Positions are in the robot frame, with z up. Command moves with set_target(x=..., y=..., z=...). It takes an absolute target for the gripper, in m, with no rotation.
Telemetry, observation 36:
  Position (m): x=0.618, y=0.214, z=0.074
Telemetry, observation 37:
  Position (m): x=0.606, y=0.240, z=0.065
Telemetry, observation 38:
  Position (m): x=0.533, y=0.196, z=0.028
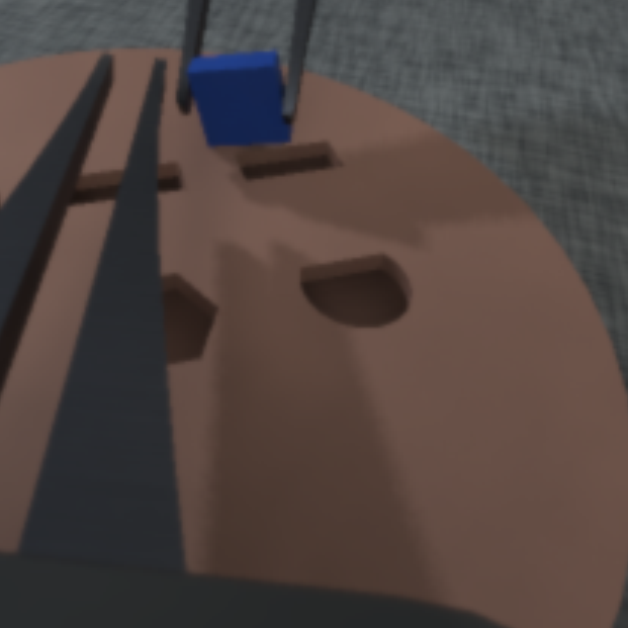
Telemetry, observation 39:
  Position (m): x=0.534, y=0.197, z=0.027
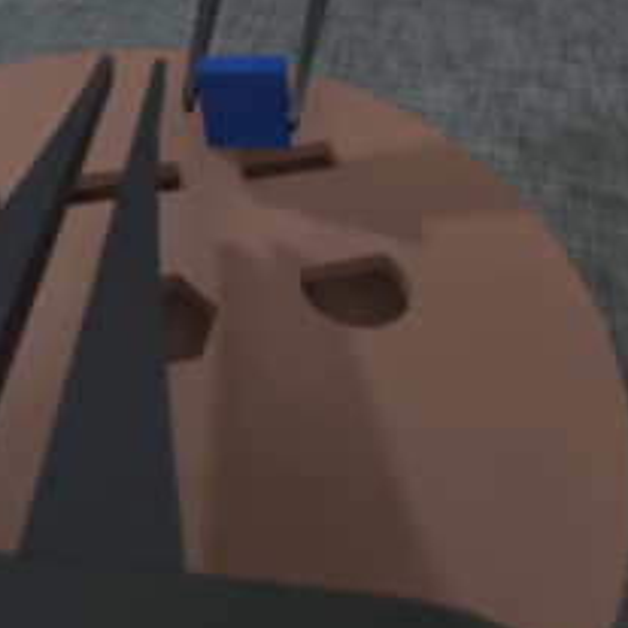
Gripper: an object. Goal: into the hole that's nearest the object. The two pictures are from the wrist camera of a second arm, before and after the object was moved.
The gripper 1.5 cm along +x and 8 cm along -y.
set_target(x=0.549, y=0.117, z=0.027)
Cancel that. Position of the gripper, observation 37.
x=0.606, y=0.240, z=0.065
